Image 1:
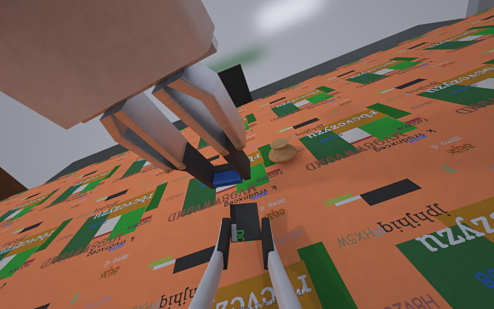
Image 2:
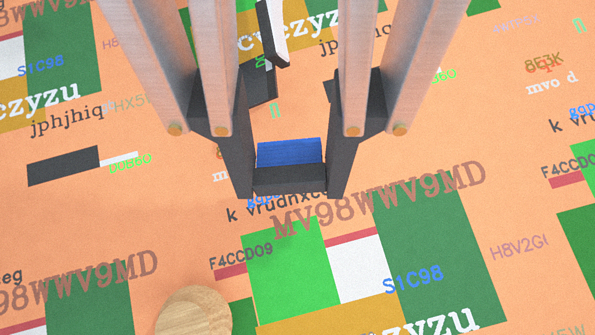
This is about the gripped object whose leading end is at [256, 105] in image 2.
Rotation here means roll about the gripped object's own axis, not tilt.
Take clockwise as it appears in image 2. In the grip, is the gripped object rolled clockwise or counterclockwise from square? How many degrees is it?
0 deg
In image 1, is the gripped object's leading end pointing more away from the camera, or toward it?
away
